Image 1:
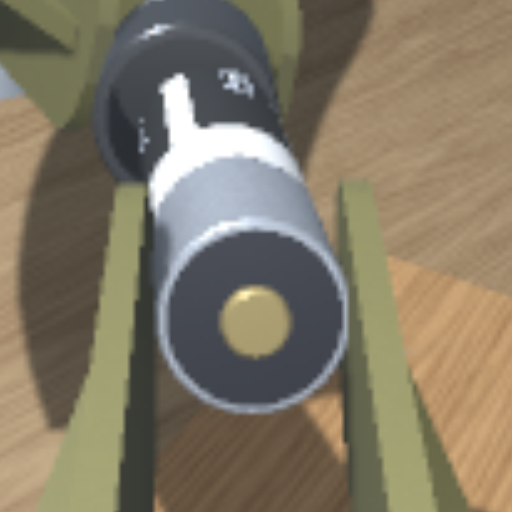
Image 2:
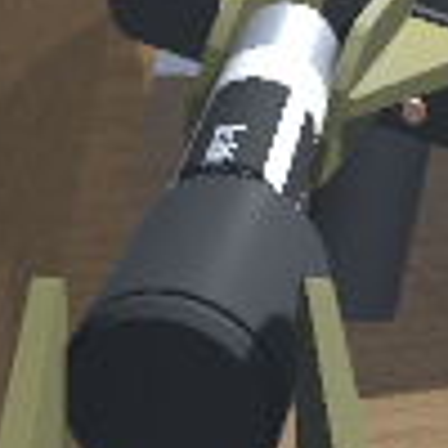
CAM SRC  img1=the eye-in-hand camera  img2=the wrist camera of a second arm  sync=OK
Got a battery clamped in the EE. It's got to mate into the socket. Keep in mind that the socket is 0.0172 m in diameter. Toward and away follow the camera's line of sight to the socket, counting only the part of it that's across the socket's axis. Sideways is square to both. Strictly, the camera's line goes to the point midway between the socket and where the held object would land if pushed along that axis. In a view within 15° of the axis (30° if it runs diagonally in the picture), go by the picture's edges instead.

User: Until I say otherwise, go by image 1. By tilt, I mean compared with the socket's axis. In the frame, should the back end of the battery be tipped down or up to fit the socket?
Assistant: up
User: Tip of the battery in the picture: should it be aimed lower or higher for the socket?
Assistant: lower
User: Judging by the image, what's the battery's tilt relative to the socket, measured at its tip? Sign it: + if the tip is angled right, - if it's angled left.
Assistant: -3°
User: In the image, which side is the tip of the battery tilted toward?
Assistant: Left
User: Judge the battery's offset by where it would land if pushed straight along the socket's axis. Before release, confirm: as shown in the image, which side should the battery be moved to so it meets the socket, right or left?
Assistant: Left
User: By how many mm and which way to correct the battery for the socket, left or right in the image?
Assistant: 2 mm left
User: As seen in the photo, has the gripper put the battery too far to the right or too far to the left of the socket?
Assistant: It has put it too far to the right.
